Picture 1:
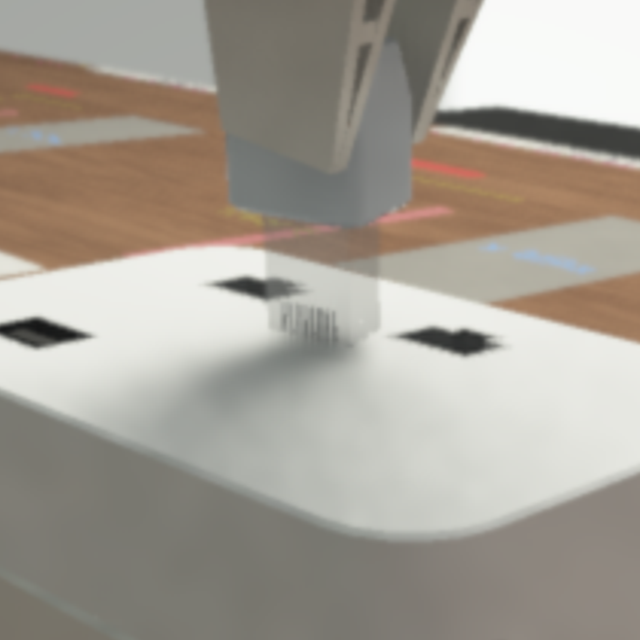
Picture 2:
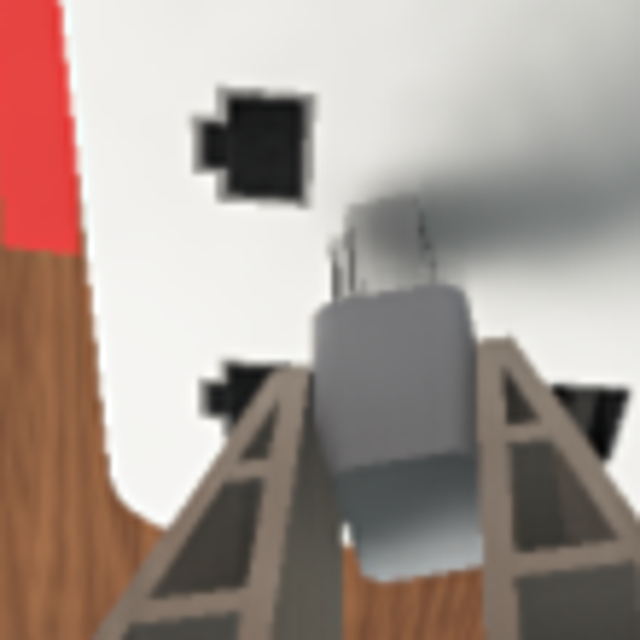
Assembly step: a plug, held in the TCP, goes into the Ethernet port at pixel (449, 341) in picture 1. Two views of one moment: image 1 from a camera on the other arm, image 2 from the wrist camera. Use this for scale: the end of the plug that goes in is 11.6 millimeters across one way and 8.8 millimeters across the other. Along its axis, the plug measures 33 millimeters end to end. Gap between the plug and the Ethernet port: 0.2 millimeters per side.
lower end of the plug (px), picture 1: [324, 330]
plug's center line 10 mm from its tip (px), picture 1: [321, 248]
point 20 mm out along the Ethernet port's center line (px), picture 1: [454, 171]
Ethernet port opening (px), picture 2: [264, 149]
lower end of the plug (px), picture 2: [391, 243]
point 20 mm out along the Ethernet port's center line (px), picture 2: [247, 314]
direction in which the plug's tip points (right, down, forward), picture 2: [-0.07, -0.77, 0.64]
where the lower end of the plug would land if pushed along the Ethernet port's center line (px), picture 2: [392, 231]
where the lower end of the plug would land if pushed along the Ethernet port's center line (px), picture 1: [324, 344]
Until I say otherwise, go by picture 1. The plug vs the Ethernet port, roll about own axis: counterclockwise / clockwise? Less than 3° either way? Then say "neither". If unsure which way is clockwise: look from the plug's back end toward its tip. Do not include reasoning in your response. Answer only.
counterclockwise
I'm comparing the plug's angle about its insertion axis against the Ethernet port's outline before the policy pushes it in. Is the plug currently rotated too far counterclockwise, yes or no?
Yes.
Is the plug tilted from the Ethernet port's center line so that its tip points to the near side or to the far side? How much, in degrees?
5.6° to the far side
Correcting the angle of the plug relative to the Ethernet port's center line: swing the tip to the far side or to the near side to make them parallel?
near side
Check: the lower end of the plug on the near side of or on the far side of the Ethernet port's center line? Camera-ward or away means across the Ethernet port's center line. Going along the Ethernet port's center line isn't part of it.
near side
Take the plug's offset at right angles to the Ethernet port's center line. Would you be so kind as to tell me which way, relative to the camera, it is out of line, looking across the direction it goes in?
Toward the camera
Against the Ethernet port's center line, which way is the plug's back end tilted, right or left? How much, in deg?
1.3° left
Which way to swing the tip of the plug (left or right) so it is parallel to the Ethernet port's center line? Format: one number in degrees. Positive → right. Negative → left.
-1.3
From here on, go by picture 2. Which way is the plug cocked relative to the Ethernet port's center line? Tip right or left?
left
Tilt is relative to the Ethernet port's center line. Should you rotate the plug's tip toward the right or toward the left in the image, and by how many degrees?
Toward the right, 4.9°
